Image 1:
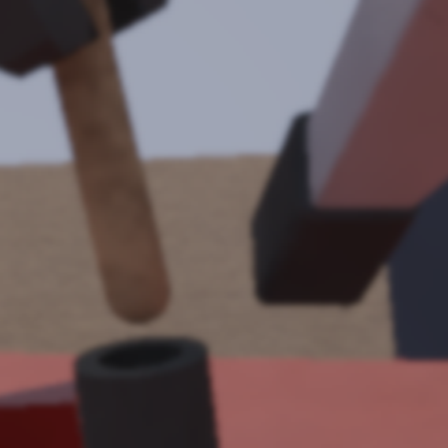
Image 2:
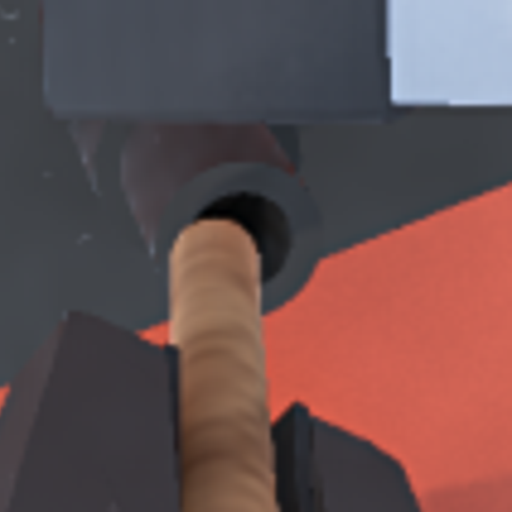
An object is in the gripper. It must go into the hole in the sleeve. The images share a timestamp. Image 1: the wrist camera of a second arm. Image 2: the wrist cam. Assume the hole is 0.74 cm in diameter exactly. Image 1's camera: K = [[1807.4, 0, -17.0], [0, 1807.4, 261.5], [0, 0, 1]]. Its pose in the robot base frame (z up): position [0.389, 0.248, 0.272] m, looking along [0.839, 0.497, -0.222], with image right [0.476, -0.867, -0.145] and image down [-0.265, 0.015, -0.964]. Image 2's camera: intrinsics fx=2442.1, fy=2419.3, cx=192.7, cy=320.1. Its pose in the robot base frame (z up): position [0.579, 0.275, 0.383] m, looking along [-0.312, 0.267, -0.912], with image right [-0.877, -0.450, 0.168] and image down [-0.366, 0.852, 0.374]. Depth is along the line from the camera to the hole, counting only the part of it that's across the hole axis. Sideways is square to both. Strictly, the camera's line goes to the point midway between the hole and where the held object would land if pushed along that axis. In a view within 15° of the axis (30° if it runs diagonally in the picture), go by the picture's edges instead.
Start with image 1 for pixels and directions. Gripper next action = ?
Tilt the object's rear end 6° right and 9° closer to the camera, pivoting on its tip. Move the object 1 mm left and 2 mm closer to the camera. Then guide it straight in.
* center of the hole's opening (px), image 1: (139, 355)
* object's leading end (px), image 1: (145, 323)
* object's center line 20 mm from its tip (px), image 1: (92, 100)
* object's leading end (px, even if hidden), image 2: (213, 243)
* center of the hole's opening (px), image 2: (239, 242)
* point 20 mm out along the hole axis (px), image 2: (299, 352)
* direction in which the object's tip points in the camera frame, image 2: [-0.01, -0.47, 0.88]
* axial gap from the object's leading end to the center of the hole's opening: 2 mm
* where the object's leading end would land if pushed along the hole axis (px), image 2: (208, 232)
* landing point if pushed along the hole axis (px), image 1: (148, 347)
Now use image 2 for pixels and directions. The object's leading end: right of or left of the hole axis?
left
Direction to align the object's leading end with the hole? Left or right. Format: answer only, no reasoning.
right
